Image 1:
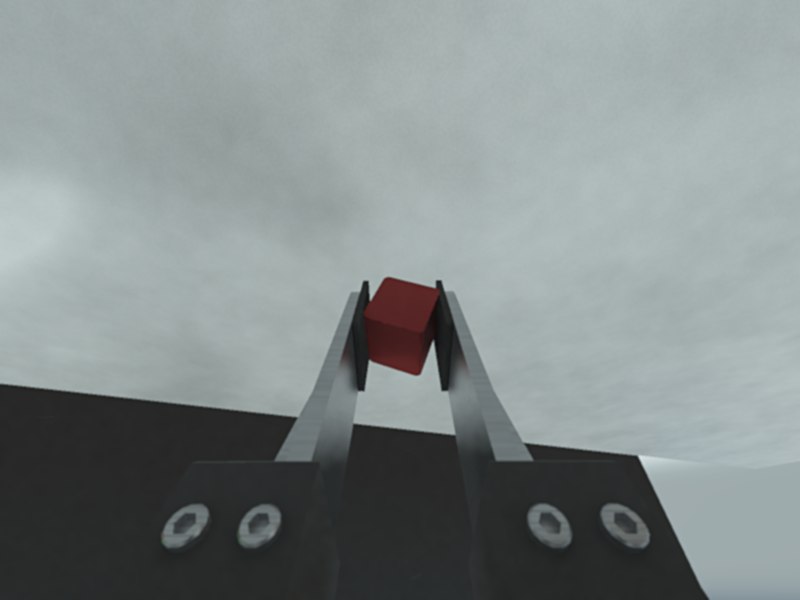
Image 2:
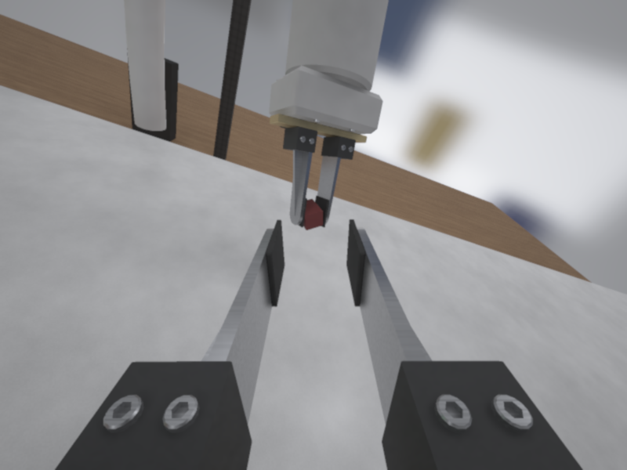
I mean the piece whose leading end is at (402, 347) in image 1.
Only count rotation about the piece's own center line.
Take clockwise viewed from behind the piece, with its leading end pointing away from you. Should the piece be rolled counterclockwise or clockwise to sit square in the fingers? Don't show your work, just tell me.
counterclockwise
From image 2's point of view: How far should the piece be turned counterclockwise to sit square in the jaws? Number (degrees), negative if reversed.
-20
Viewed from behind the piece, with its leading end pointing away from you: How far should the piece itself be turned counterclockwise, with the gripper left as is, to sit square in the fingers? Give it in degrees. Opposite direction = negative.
20
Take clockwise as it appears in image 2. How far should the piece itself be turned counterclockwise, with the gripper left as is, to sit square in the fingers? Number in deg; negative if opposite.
-20
